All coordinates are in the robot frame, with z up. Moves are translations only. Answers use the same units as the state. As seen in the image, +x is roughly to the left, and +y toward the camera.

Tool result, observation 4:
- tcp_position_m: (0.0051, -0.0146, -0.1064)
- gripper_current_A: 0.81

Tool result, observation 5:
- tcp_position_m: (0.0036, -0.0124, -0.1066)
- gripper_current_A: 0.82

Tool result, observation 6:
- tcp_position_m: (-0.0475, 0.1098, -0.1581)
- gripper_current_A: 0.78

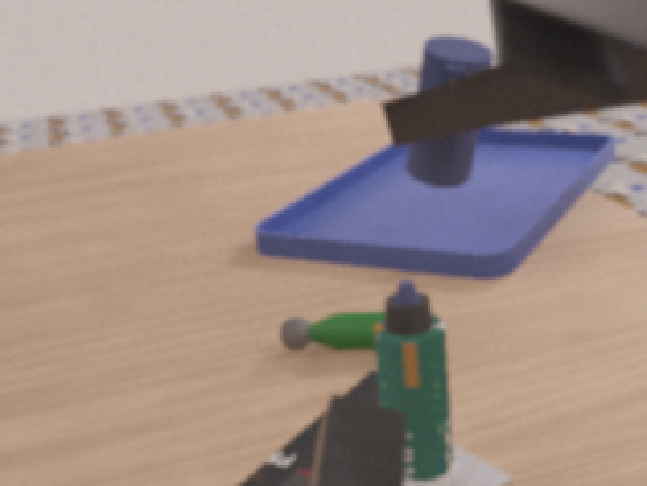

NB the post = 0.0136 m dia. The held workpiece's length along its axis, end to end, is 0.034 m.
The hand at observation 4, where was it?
(0.0051, -0.0146, -0.1064)
